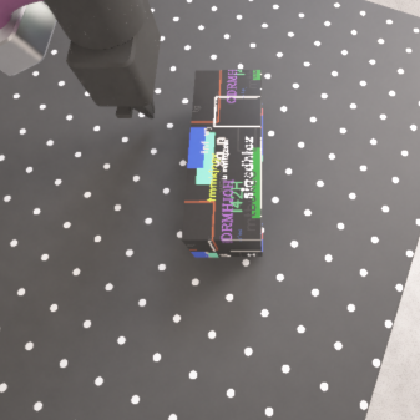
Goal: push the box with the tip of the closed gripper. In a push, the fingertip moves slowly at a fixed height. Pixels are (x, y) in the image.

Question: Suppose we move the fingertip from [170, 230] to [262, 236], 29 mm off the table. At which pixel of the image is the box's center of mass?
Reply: [228, 162]

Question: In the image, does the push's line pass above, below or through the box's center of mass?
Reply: Below it

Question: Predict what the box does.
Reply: It slides, and turns counterclockwise by about 35° (seen from above).
